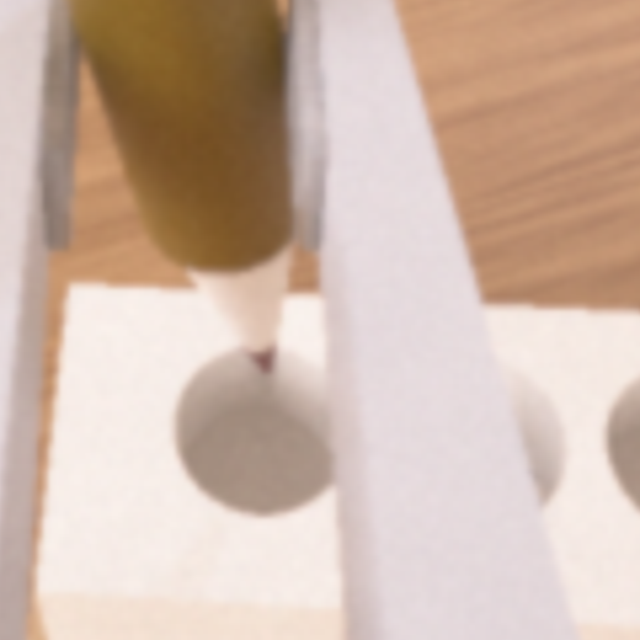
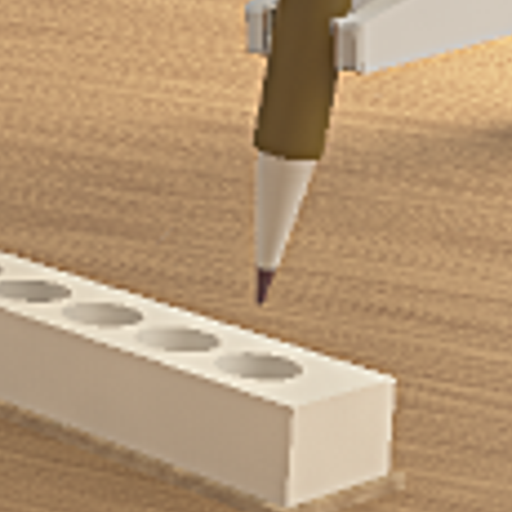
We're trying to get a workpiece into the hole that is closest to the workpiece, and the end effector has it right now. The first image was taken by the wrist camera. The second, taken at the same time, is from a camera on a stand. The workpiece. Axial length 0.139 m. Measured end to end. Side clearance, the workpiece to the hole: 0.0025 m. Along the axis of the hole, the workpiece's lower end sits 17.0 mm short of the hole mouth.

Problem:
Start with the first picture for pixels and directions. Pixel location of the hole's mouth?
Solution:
[261, 427]
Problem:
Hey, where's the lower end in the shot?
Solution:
[267, 367]
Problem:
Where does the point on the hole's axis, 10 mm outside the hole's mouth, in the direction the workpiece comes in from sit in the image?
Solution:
[263, 397]
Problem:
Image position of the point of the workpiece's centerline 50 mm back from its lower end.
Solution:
[216, 164]
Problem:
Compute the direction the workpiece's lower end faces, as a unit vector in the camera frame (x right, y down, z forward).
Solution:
[0.15, 0.63, 0.76]
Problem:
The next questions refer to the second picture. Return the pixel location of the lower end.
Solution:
[259, 304]
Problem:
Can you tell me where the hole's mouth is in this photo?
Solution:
[258, 366]
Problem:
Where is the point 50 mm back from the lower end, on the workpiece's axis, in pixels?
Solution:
[292, 124]
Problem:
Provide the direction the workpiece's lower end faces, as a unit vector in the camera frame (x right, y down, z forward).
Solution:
[-0.14, 0.96, 0.24]
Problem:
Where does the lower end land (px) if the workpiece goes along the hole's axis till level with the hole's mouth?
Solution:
[255, 366]
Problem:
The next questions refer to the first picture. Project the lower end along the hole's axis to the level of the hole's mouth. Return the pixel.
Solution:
[264, 420]
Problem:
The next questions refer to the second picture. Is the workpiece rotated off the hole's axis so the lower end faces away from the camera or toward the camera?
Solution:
Away
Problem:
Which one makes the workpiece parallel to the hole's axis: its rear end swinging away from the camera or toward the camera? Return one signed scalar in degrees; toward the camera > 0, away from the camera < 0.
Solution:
-5
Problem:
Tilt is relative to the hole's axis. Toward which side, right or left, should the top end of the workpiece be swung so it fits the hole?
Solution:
left
